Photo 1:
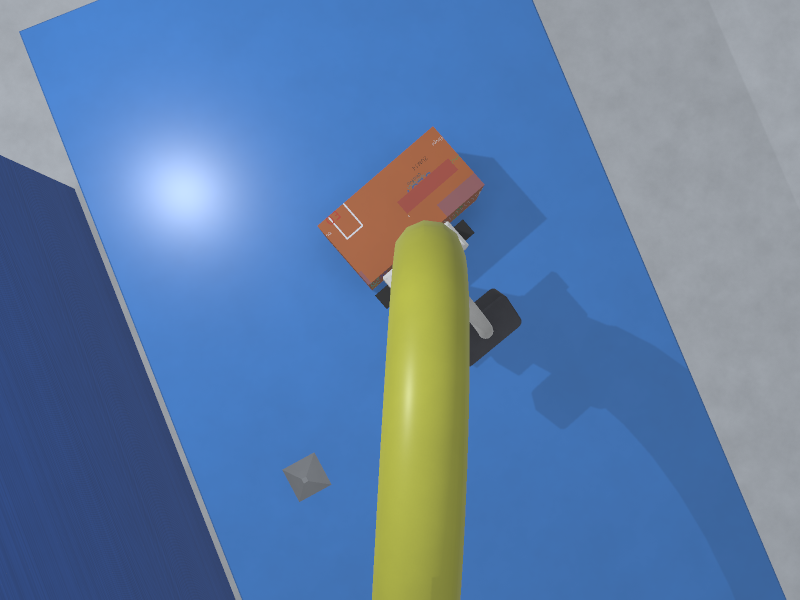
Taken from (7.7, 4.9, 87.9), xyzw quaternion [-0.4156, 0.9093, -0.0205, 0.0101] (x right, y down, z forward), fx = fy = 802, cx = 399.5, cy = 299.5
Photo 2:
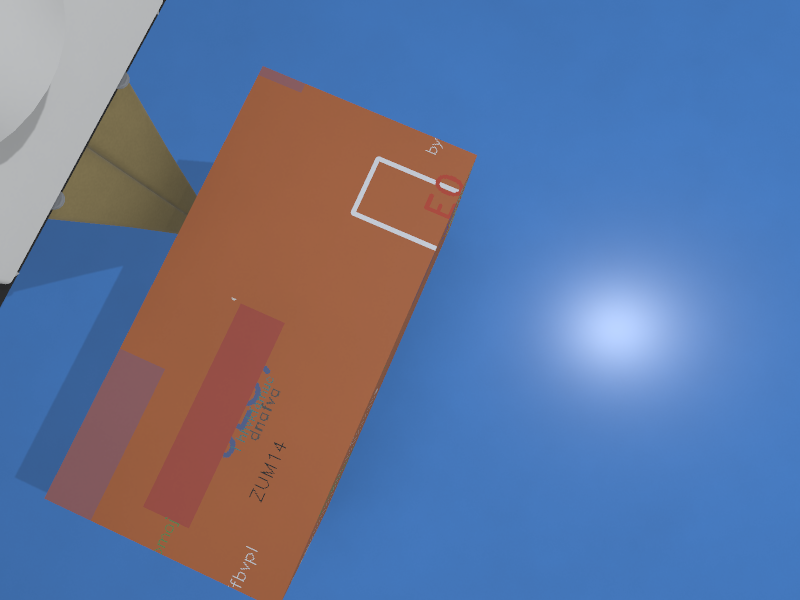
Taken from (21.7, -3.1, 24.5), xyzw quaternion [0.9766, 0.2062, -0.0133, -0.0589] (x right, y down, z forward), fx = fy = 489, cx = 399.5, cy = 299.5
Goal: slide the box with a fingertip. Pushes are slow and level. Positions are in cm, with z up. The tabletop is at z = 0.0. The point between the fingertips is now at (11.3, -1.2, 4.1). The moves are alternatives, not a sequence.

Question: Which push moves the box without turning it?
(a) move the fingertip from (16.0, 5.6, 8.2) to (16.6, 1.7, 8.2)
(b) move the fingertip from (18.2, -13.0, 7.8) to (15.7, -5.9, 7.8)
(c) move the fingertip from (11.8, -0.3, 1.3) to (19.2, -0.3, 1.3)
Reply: (a)
